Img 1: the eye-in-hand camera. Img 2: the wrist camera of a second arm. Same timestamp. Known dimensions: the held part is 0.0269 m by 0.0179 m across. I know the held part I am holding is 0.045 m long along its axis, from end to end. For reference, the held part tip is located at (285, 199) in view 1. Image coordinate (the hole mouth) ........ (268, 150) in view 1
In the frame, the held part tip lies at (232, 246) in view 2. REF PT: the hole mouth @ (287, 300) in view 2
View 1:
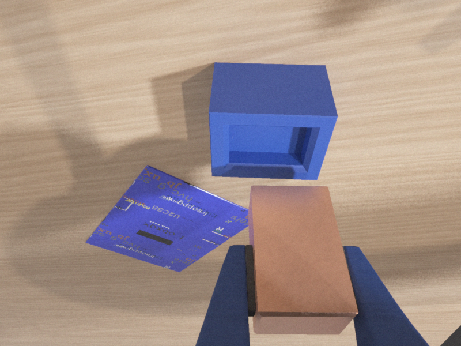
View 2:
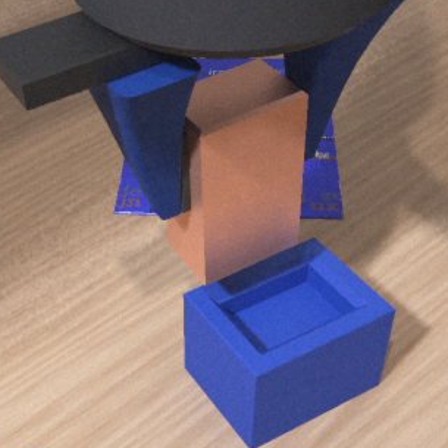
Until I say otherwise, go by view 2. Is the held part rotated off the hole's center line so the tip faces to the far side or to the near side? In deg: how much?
2° to the far side
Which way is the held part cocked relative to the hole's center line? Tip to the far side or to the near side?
Far side
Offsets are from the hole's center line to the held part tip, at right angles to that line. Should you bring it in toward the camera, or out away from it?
In toward the camera
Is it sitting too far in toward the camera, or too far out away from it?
Too far out away from it
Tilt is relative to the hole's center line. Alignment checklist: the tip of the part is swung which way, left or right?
right
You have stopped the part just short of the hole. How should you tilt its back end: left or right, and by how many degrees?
Right, 2°
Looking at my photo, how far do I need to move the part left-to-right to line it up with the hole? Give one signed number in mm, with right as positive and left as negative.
+14.6 mm
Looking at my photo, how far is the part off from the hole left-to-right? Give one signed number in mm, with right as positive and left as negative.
-14.6 mm
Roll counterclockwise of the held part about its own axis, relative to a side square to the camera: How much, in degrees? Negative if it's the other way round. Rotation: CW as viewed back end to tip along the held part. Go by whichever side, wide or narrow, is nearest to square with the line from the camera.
+33
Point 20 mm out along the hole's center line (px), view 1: (270, 195)
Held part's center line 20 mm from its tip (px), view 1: (292, 247)
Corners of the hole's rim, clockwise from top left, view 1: (229, 129), (313, 131), (303, 169), (228, 166)
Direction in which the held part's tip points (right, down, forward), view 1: [0.00, -0.76, 0.65]
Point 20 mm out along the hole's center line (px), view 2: (293, 240)
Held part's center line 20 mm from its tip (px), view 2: (232, 184)
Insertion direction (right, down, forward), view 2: [0.05, 0.72, 0.69]
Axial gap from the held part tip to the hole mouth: 11.0 mm
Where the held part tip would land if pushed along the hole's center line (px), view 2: (231, 278)
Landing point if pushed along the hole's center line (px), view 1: (283, 176)
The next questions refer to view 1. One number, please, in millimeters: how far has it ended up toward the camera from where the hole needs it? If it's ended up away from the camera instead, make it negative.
-15.3 mm
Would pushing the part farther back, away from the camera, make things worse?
Yes
